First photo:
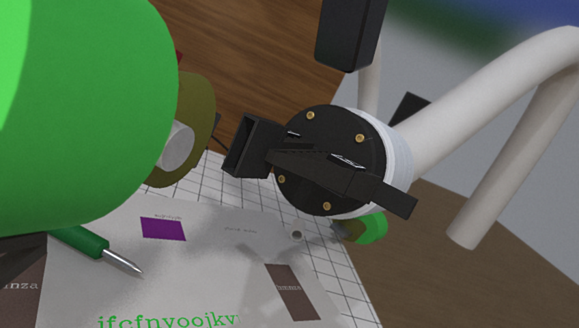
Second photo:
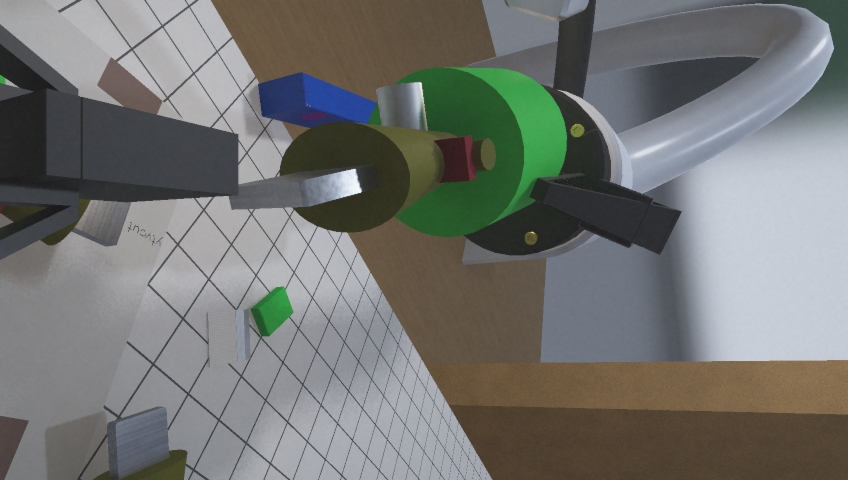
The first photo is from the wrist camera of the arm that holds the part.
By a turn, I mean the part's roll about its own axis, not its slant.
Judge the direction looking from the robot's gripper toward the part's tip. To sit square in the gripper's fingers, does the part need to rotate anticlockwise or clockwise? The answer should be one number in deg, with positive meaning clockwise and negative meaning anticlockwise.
-26
